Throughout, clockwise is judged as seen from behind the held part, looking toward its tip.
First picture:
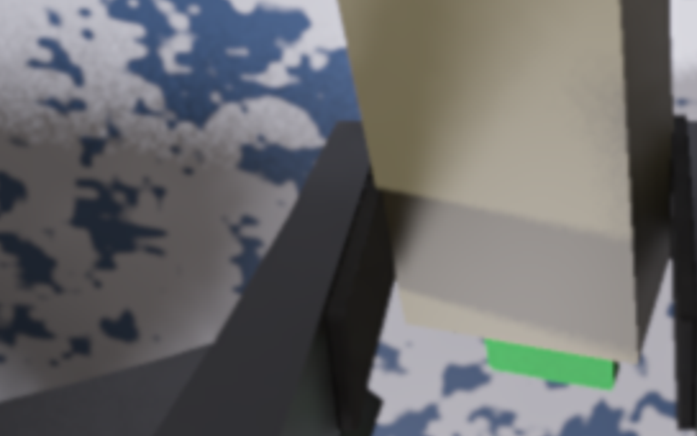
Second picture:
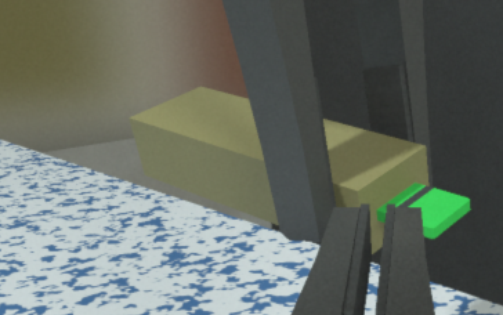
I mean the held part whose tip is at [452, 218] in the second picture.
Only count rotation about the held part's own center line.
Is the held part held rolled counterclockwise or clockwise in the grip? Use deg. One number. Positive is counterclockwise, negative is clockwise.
-14
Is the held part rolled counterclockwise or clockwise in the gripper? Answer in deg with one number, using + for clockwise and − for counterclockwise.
14
